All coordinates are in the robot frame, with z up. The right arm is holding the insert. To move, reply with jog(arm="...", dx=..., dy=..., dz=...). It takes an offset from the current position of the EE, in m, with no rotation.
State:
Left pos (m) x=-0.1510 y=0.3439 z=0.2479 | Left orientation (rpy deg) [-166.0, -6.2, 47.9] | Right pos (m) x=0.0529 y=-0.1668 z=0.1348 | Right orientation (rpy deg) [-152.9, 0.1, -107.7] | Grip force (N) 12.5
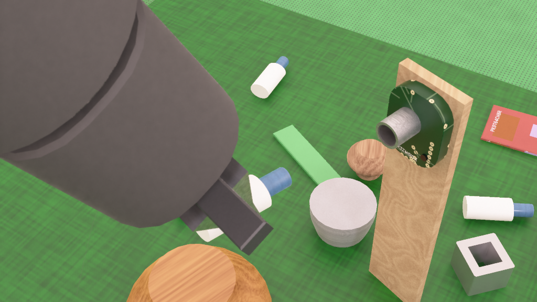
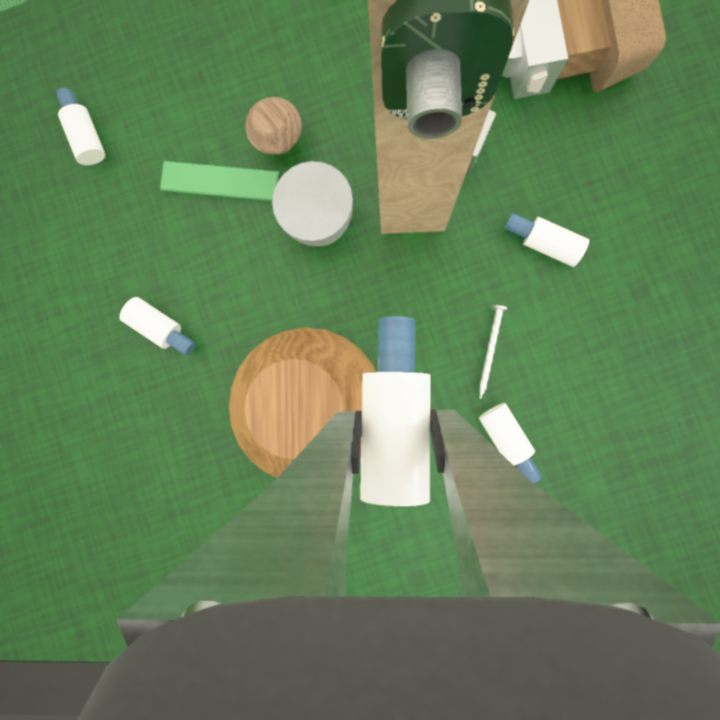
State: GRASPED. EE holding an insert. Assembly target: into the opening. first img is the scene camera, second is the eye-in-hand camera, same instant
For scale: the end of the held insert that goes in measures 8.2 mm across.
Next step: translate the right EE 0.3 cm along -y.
jog(arm="right", dx=0.0000, dy=-0.0030, dz=0.0000)
